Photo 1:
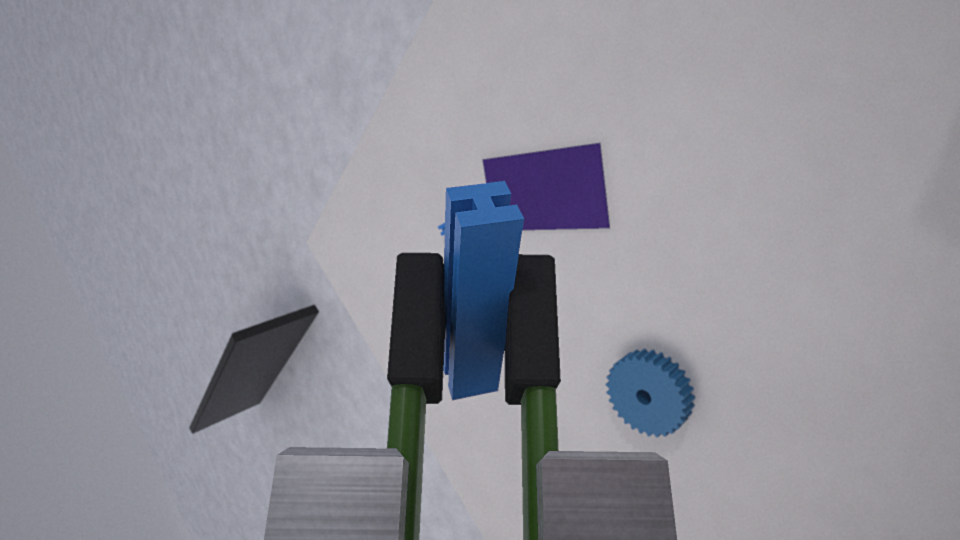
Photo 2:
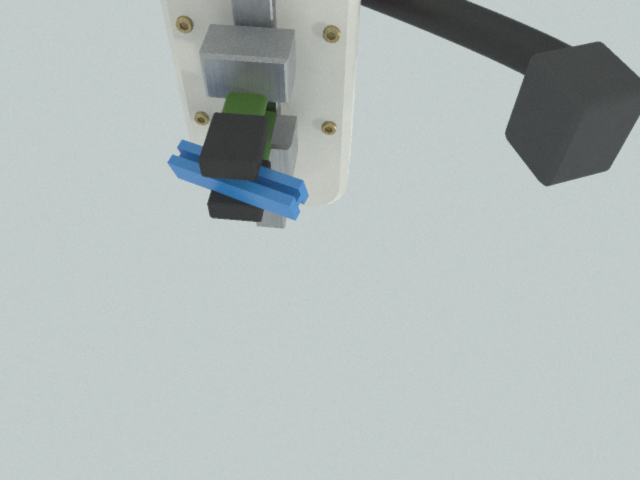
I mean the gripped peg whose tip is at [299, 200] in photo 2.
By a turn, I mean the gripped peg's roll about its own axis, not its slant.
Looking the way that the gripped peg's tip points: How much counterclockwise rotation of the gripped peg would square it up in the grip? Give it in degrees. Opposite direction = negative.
16

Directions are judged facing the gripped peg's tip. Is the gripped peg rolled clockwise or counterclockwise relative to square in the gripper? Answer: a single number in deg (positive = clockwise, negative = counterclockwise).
-16

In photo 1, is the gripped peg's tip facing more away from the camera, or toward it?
toward
